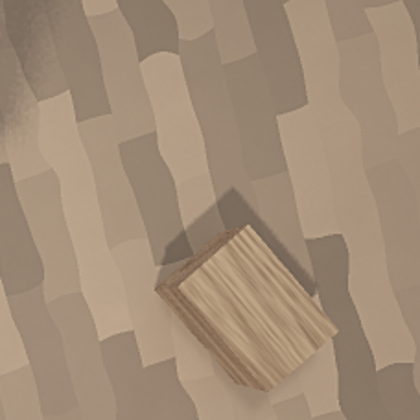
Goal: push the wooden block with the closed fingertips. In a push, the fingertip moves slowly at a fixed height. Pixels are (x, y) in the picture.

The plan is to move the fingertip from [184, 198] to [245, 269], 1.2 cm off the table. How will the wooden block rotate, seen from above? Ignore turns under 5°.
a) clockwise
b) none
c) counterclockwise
a
